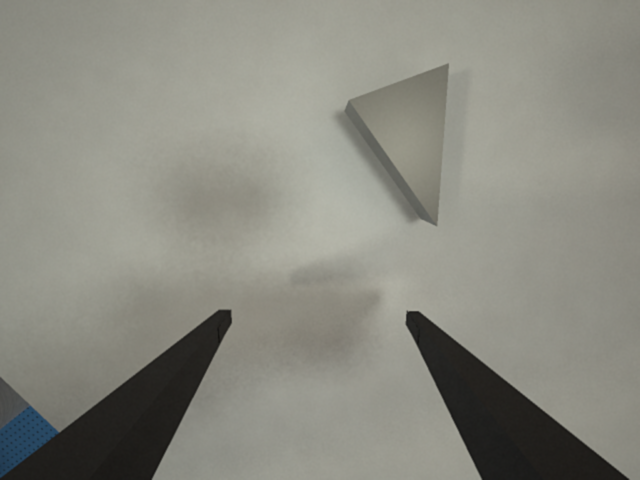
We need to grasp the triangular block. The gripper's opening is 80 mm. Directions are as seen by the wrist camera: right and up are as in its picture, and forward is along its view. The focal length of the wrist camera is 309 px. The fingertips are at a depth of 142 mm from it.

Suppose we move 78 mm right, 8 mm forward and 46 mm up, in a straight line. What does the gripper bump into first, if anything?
Nothing

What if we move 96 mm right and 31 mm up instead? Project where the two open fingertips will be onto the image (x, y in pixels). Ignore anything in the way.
[440, 248] and [614, 249]

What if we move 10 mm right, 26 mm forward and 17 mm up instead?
[264, 273] and [411, 274]

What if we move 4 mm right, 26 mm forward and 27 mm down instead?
[252, 354] and [399, 355]

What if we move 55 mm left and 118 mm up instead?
[112, 59] and [286, 60]
